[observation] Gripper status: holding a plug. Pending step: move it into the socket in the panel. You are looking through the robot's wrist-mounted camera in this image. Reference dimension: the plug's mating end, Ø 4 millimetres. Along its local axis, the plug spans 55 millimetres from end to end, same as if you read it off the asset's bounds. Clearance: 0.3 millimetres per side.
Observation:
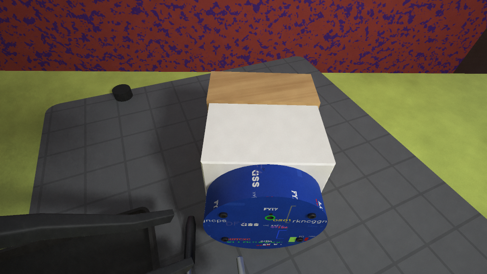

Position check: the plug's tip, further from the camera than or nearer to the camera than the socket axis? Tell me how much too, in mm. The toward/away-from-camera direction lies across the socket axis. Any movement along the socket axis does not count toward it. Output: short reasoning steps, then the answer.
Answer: Tip at [239, 257], socket at [270, 217]
Gap along the axis ≈ 20.1 mm
Pushed straight in, it lands at [239, 224]
Its miss has a component of 5.6 px further from the camera
Scale that way ≈ 0.68 px/mm
Offset = 5.6 / 0.68 = 8.2 mm
=> 8.2 mm further

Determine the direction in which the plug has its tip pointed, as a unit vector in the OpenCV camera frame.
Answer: [-0.16, -0.61, 0.78]

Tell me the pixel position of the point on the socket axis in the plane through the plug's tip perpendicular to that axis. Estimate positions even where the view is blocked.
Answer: [272, 251]

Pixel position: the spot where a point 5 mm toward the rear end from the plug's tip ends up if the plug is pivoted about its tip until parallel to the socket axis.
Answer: [239, 266]

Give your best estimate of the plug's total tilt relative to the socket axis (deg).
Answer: 12
